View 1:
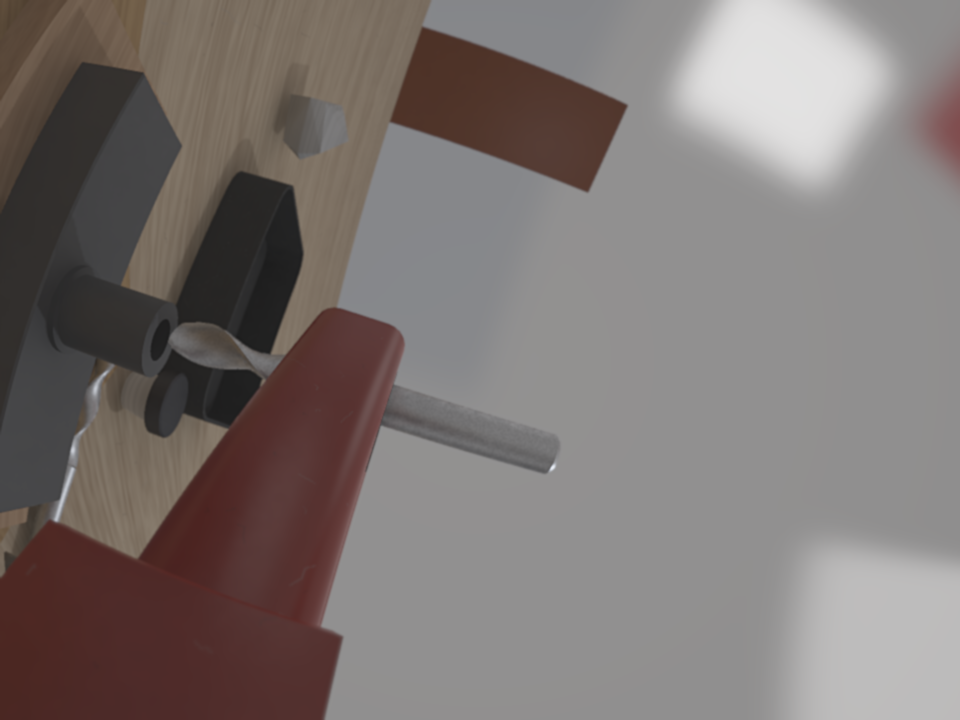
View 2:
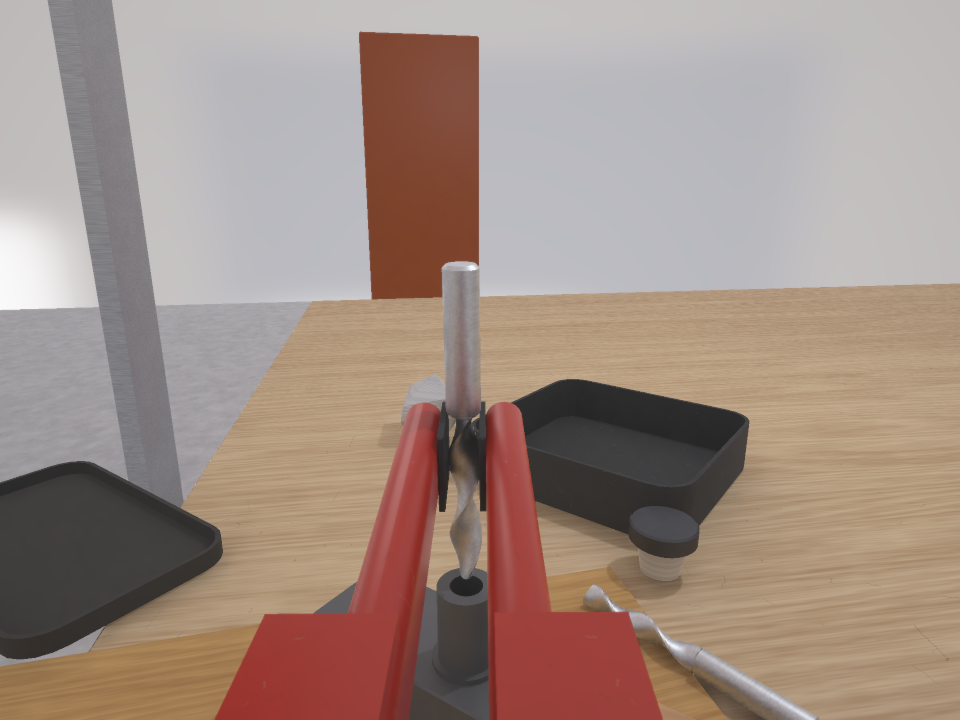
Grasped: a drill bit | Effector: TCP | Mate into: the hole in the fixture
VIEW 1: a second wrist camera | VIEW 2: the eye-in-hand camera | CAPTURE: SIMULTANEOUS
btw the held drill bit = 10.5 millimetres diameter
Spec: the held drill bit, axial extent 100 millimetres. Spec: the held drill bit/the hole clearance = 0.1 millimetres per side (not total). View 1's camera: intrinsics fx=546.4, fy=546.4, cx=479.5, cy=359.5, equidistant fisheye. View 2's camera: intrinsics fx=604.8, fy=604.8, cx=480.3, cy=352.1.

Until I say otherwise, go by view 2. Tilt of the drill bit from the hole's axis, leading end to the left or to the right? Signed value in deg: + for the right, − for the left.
1

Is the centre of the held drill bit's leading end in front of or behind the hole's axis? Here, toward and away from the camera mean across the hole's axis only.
Behind

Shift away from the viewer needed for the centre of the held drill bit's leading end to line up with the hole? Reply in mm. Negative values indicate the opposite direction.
-5.4

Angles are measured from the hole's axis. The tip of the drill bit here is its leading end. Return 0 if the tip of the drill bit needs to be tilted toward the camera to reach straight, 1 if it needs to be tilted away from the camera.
0

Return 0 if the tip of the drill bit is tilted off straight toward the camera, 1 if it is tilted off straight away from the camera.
1
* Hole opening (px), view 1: (160, 340)
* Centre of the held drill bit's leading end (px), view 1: (178, 334)
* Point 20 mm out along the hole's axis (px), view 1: (231, 364)
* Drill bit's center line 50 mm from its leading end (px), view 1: (360, 396)
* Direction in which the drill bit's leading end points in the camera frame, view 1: [-0.94, -0.31, -0.13]
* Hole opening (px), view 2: (466, 585)
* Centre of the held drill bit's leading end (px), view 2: (466, 568)
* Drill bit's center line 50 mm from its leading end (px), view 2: (463, 429)
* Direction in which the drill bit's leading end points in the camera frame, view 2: [0.01, 0.95, 0.31]
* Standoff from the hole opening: 2.4 mm
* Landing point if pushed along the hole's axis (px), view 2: (466, 575)
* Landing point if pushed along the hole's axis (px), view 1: (170, 331)

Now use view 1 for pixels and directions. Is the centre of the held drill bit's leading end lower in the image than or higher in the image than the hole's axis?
Higher

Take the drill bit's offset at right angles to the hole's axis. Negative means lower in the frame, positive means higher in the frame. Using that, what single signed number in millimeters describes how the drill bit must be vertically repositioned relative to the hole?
-2.8 mm
